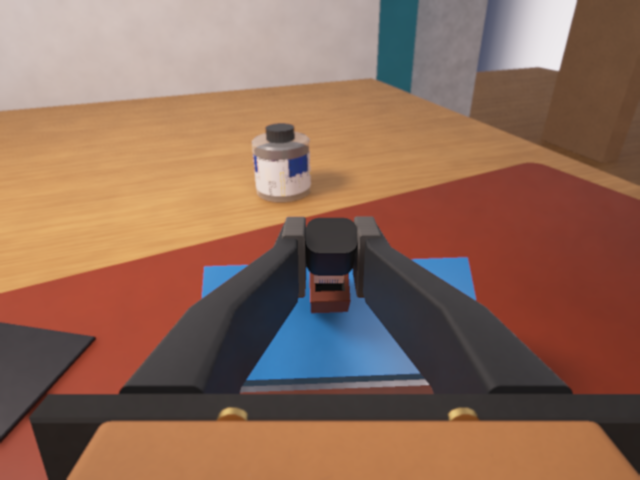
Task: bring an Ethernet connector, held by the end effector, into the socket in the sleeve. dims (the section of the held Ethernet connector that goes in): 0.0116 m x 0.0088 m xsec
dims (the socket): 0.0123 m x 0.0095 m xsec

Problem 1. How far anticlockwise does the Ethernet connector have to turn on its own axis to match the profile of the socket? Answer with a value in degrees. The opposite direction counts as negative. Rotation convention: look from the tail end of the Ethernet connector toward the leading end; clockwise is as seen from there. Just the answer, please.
+2
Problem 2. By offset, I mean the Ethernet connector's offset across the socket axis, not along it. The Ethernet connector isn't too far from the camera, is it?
Yes, it is.
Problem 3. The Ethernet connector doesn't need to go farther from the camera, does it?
No, it doesn't.
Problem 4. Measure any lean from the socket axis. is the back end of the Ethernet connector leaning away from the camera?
yes
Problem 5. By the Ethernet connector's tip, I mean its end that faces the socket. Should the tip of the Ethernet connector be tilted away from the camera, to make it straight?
Yes
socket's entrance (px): [329, 282]
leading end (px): [328, 275]
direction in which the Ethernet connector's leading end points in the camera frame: [-0.01, 0.47, 0.88]
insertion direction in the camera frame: [0.00, 0.42, 0.91]
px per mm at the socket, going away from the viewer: 2.3
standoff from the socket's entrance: 6.9 mm
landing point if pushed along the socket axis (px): [328, 281]
